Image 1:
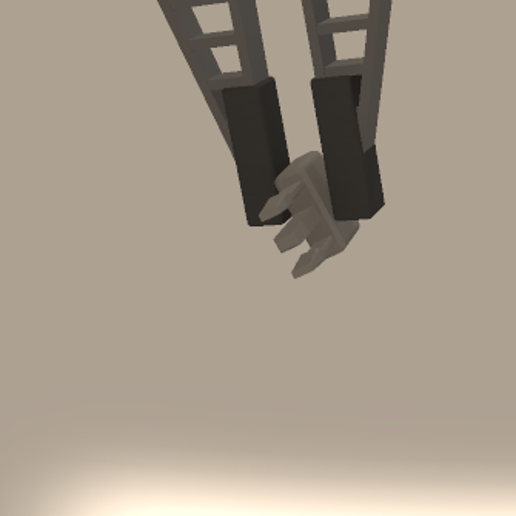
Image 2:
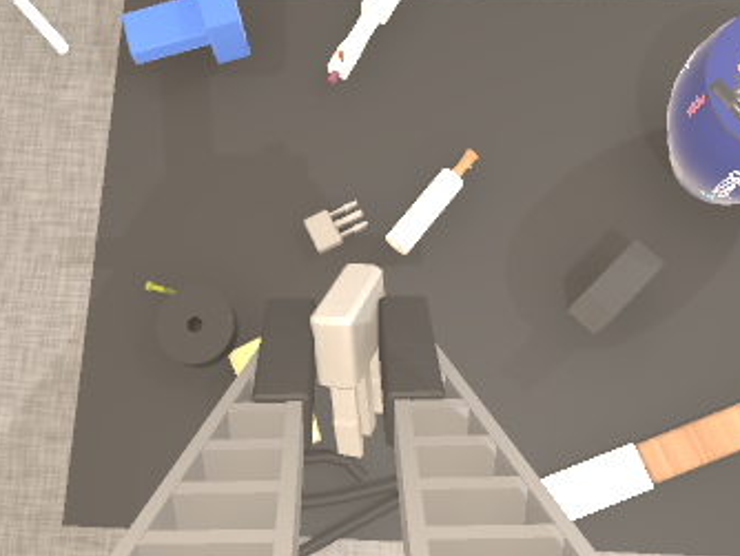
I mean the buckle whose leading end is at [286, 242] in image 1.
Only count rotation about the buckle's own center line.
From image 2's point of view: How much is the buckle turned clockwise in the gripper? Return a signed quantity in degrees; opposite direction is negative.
19
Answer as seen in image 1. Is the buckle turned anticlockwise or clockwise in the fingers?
Anticlockwise
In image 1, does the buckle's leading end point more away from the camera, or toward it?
Toward
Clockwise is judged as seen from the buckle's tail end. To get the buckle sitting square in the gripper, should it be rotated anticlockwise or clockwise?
Anticlockwise
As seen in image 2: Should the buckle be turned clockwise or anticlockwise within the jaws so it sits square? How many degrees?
19° anticlockwise
